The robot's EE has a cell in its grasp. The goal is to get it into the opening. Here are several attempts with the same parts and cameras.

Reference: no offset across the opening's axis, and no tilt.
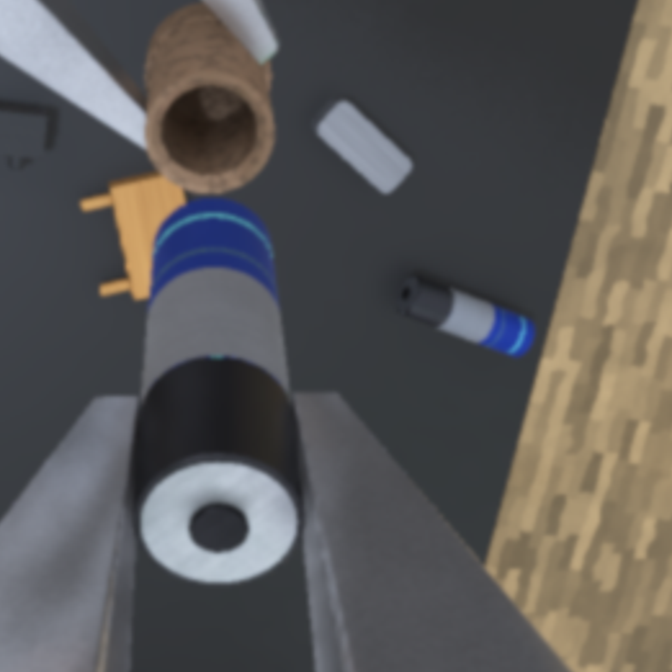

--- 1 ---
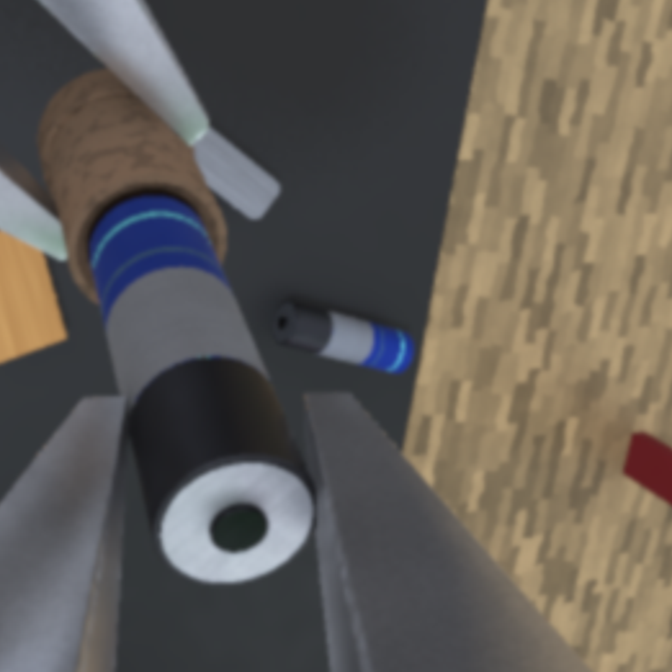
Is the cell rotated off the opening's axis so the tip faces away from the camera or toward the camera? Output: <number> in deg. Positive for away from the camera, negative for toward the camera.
0
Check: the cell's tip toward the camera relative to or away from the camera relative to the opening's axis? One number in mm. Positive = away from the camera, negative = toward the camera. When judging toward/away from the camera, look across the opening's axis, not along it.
0
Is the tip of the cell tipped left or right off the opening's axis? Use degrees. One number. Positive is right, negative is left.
0
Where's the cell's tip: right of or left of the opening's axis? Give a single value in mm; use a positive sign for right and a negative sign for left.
0
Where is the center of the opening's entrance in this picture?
(148, 247)
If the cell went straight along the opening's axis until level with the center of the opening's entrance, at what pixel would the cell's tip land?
(148, 247)
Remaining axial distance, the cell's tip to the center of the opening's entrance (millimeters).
1 mm

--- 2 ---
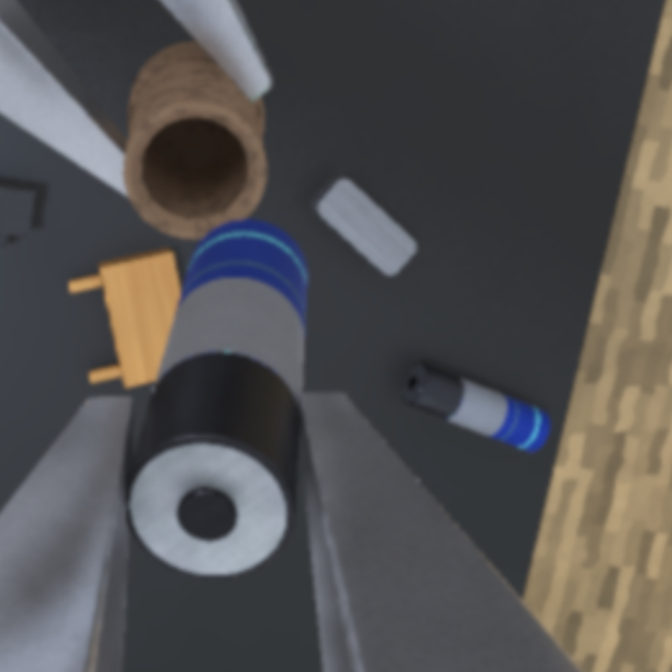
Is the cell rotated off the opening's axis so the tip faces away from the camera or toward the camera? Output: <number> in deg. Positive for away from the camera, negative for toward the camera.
0
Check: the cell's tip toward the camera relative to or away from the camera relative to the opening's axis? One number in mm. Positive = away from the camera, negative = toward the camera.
10
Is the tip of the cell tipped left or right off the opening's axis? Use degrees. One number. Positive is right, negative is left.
6
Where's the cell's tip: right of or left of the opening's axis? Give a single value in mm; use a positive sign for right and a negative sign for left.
9
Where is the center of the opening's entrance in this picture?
(194, 172)
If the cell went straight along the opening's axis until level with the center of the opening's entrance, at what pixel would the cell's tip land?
(242, 217)
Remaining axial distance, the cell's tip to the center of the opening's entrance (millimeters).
28 mm

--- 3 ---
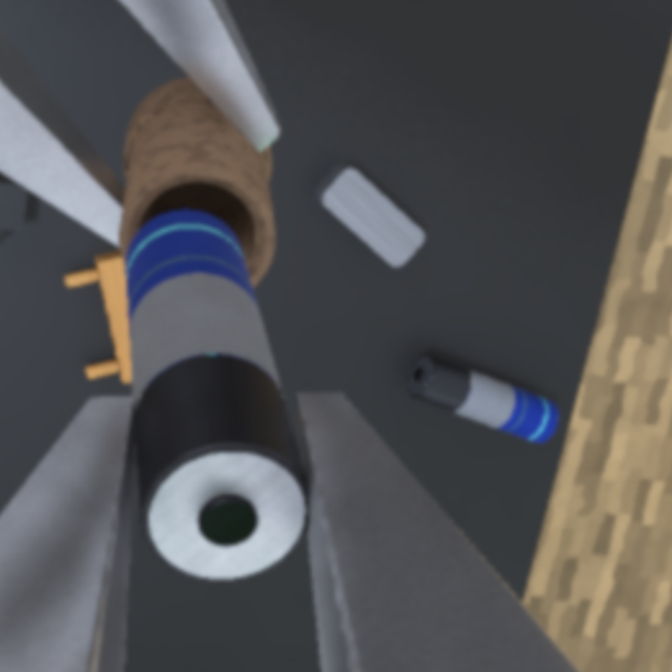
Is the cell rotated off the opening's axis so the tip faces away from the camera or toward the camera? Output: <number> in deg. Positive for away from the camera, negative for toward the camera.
1
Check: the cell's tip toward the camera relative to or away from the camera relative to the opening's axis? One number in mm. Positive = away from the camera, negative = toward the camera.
2
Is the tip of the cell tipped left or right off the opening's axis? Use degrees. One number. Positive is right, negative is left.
-5
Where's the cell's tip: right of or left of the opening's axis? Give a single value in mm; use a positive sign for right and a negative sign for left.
-2
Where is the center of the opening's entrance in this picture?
(197, 240)
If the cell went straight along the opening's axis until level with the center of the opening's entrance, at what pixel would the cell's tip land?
(184, 248)
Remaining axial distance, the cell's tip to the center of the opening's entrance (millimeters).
6 mm

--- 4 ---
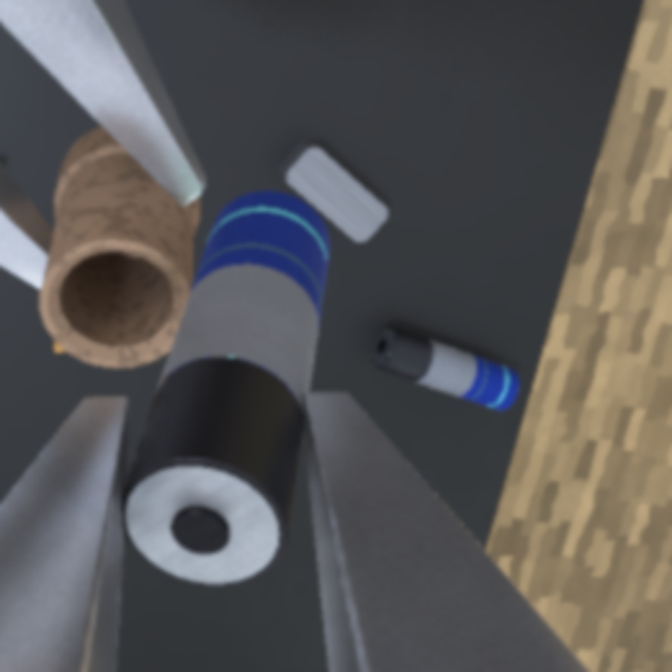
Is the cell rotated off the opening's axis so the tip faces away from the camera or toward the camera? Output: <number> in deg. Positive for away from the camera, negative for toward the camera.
0
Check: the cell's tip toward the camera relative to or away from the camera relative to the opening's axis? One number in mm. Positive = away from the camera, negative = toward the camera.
-17
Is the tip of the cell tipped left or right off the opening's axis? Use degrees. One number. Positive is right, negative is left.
10
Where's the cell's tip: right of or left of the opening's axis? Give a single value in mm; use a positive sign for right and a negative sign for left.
28
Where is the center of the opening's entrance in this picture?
(115, 305)
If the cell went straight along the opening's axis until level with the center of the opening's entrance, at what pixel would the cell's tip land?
(268, 230)
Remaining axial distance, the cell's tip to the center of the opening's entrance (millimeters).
5 mm

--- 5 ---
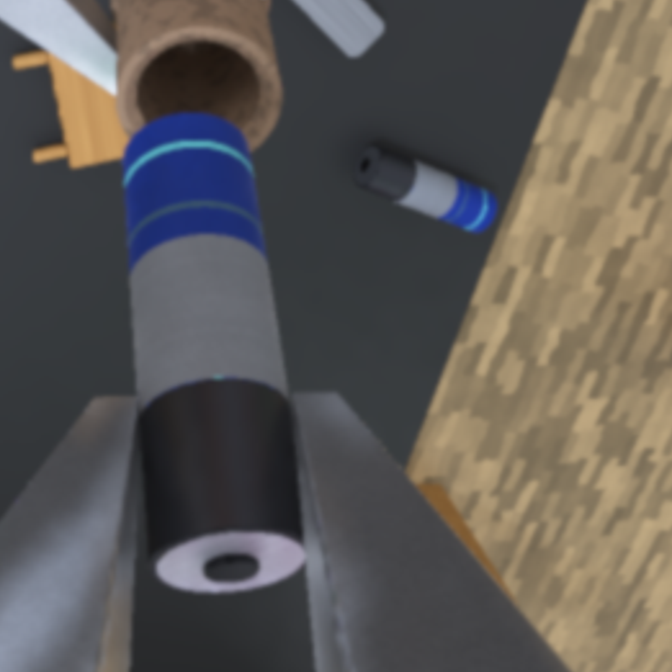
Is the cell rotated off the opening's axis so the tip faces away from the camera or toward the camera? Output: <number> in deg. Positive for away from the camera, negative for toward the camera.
-13
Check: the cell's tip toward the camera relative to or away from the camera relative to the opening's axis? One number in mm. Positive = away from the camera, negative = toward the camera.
3
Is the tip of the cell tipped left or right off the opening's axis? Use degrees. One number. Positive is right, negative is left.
-2
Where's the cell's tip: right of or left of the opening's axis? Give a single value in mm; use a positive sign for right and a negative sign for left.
-3
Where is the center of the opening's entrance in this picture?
(198, 101)
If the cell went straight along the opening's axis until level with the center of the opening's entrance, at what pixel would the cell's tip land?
(183, 119)
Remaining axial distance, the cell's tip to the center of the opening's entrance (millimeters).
11 mm
